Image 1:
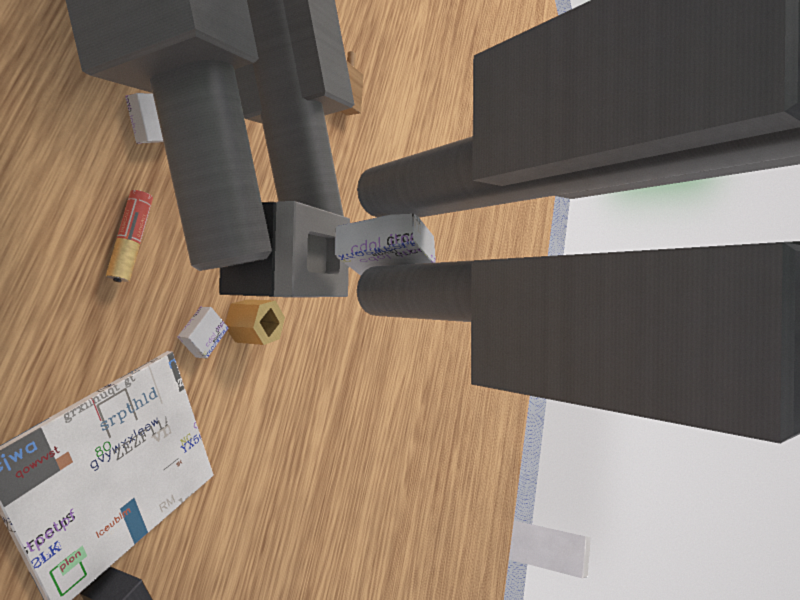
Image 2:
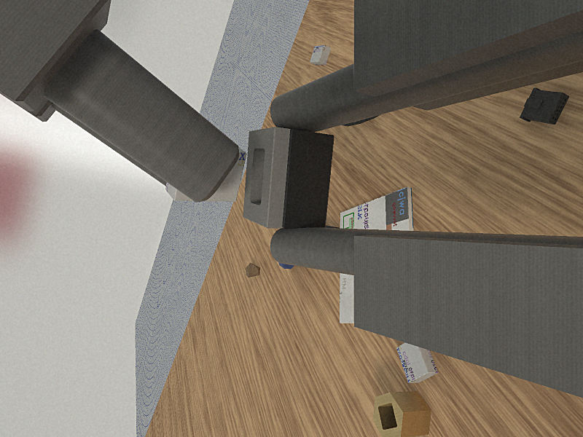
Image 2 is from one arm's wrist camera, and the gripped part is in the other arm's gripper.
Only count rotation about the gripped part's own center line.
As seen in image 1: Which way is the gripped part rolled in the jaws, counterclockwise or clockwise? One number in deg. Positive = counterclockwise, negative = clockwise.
-18
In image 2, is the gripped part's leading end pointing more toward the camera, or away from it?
Away
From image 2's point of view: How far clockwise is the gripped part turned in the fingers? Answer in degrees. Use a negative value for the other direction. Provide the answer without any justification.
18
